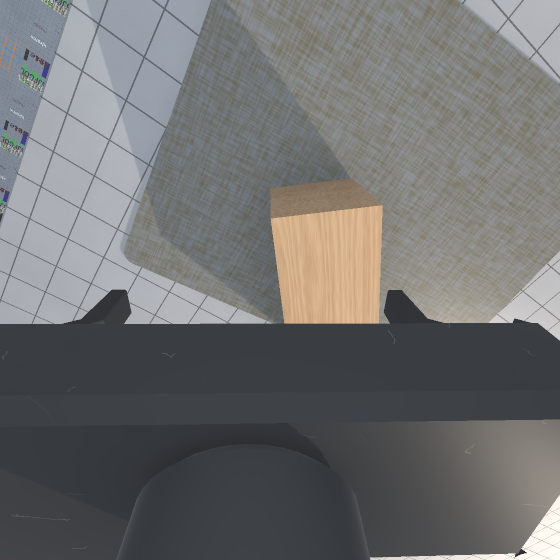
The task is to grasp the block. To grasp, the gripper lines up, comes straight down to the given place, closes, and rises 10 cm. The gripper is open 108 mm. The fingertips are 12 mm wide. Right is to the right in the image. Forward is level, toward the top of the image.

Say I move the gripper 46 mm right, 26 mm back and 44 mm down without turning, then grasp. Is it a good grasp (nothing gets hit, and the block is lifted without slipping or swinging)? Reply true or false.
true

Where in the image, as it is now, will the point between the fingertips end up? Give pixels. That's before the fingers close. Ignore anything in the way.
[341, 298]

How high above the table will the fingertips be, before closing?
48 mm

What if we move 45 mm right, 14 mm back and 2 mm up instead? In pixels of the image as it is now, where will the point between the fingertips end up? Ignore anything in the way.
[361, 330]

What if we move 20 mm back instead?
[260, 340]

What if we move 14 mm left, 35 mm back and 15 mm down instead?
[235, 346]

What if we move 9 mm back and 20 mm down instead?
[260, 296]
